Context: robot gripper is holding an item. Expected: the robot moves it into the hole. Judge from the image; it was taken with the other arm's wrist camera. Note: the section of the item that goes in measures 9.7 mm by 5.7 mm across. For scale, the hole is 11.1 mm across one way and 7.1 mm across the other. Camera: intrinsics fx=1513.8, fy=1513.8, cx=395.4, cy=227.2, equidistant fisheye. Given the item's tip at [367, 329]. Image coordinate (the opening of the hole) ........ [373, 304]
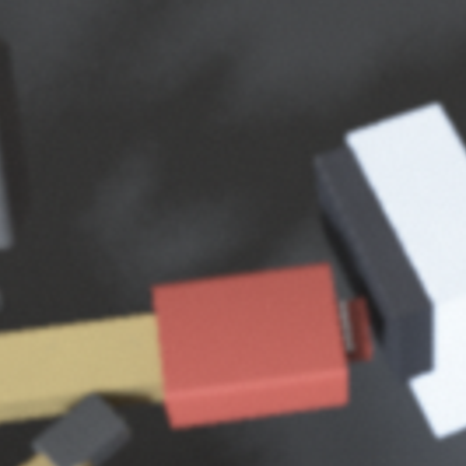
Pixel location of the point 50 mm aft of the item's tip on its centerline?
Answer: [93, 366]

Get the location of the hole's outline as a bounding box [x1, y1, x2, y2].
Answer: [361, 270, 385, 338]

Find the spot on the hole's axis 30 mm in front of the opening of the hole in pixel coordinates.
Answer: [218, 361]

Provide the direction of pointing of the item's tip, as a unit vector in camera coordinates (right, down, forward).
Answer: [0.99, -0.13, 0.10]

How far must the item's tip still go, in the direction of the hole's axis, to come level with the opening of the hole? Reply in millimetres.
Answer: 3 mm

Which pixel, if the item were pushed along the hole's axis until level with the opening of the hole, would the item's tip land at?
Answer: [381, 323]

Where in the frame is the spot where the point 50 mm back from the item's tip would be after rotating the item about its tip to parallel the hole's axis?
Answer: [106, 425]

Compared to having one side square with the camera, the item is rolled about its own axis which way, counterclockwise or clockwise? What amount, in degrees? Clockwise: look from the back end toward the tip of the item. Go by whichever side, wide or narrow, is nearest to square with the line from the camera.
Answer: Hard to tell from this view: probably between 11° counterclockwise and 42° counterclockwise. A closer look or another angle would help.

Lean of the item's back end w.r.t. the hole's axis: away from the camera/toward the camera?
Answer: away

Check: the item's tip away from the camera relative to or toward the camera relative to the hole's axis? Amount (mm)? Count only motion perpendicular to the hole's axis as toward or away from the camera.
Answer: Hard to tell from this view: somewhere between 9 mm toward and 6 mm away. I'd look again from closer, or from another side.

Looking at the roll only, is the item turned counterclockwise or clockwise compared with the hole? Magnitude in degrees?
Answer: Hard to tell from this view: somewhere between 13° clockwise and 18° counterclockwise. A closer look or another angle would help.

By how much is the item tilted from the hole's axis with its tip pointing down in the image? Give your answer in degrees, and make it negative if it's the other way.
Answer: 12

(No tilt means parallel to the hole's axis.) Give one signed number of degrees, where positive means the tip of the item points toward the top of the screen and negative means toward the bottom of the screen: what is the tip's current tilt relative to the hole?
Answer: -12

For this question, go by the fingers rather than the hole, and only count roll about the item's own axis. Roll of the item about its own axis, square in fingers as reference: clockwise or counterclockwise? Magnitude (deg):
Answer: Hard to tell from this view: somewhere between 4° clockwise and 27° counterclockwise. I'd look again from closer, or from another side.
